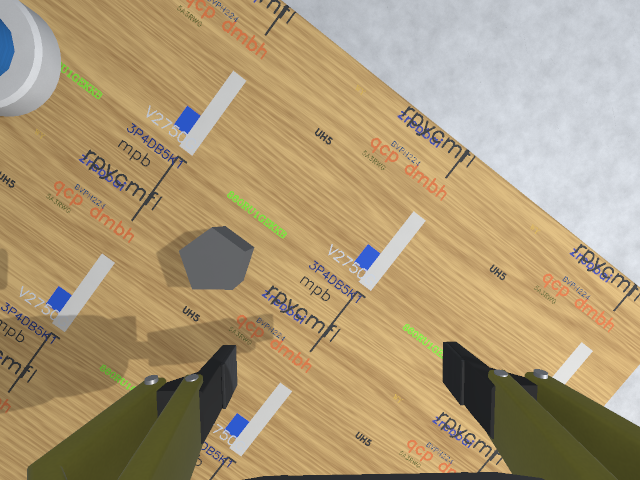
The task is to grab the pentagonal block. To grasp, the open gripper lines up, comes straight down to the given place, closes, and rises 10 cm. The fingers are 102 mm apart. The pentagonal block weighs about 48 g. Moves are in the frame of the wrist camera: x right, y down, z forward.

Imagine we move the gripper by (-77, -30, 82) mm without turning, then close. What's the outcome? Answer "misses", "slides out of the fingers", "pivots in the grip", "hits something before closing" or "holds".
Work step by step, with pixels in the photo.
Open fingertips: (164, 281) and (298, 279)
Their height above the table: 27 mm
Way in: clear.
The fingers overlap it by 7 mm from their tips.
Width at the pads: 38 mm
Once gripped, the pads press on it about 20° from head-on.
Weight: about 48 g
Center of mass: (219, 258), 15 mm horizontally from the middle of where it's gripped
The pads can hold that.
Answer: holds

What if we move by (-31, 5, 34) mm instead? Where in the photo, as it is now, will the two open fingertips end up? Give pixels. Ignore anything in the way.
(201, 350) and (369, 347)

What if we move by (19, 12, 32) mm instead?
(283, 362) and (453, 360)
